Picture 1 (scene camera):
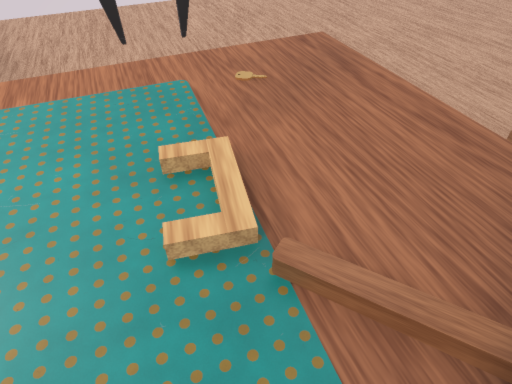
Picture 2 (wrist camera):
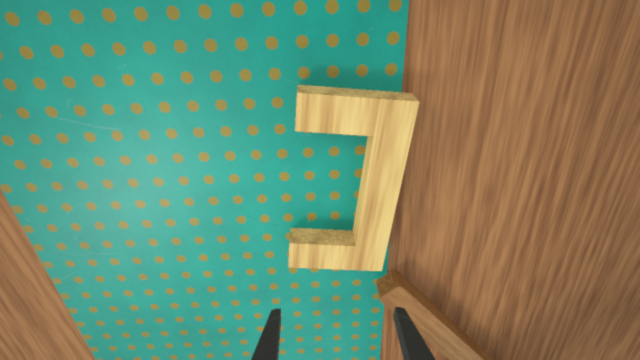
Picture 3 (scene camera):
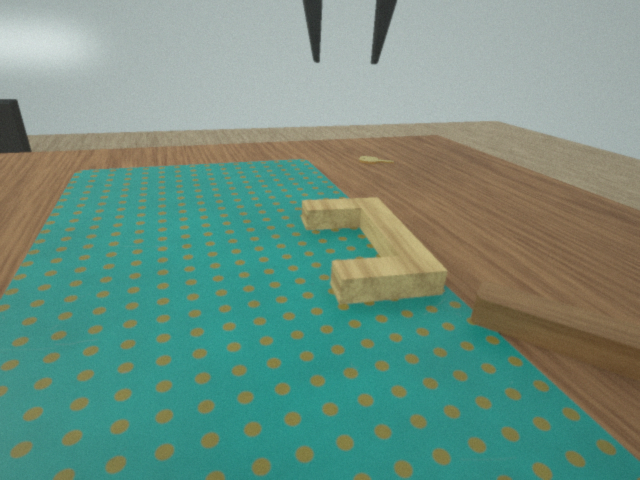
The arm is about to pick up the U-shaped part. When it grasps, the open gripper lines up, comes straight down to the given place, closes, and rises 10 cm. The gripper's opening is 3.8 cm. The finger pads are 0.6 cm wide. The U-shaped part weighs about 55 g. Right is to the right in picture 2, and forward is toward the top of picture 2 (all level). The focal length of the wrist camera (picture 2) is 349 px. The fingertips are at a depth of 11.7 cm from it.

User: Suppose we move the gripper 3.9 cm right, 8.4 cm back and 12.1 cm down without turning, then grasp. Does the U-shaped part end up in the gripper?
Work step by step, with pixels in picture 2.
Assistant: Open fingertips: (349, 256) and (399, 256)
Their height above the table: 1.0 cm
Way in: a finger hits the U-shaped part at (350, 266).
Answer: No

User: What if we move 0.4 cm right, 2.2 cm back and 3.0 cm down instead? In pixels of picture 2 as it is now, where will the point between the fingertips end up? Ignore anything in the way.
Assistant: (340, 291)

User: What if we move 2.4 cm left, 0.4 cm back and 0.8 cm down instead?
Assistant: (269, 303)

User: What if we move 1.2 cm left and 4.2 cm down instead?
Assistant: (302, 235)

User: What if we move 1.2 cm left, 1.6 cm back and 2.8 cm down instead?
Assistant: (303, 286)
